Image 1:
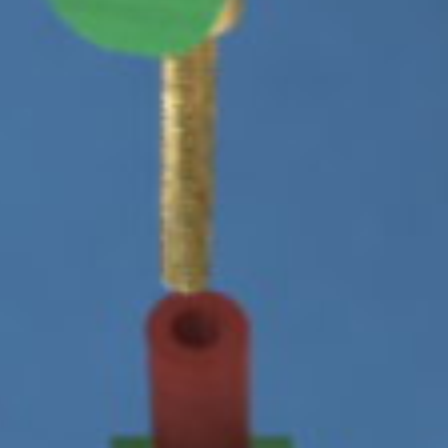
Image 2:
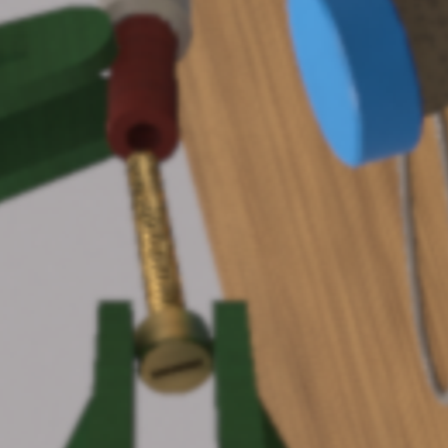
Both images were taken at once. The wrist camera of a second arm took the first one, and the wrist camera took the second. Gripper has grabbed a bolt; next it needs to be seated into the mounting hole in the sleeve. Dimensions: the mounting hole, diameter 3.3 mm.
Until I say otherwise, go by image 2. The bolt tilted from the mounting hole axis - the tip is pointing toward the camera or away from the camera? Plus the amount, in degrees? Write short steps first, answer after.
If it were straight, the bolt would be seen about 39° from end-on
It's seen about 40° from end-on
Its rear end leans 40 - 39 = 1° away from the camera, so its tip points toward the camera
Answer: toward, 1°
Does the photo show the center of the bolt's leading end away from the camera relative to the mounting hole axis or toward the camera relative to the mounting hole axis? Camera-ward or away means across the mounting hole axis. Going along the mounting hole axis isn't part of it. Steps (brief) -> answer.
Image 2: tip at (142, 165), mounting hole at (143, 138)
Image 1: tip at (184, 275), mounting hole at (197, 328)
Let g be the gap along the axis, d the offset away from image 2's camera, and s the offset to the right in image 2
s ≈ -0.1 mm
In image 2 it looks 2.2 mm out along the axis: 0.62 g + 0.78 d = 2.2
In image 1 it looks 3.0 mm out along the axis: 0.66 g - 0.21 d + 0.72 s = 3.0
Solving: g = 4.4 mm, d = -0.7 mm
Answer: toward
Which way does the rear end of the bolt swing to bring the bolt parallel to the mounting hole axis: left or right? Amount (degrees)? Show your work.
Tip at (142, 165)
20 mm back along its center line: (173, 350)
If it were straight, that would be at (142, 348)
The difference has a component of 30.8 px right
At about 13.84 px/mm, that's 30.8 / 13.84 = 2.2 mm
Its rear end leans asin(2.2 / 20) = 6° that way, so its tip points left
Answer: left, 6°
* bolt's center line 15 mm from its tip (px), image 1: (188, 64)
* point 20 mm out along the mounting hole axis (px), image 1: (189, 74)
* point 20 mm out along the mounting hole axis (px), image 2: (144, 310)
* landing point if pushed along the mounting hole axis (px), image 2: (142, 132)
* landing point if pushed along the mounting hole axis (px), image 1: (186, 327)
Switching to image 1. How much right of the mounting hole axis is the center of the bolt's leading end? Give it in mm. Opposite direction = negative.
-0.6
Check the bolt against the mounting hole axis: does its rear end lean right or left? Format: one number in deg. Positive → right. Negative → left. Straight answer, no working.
+2
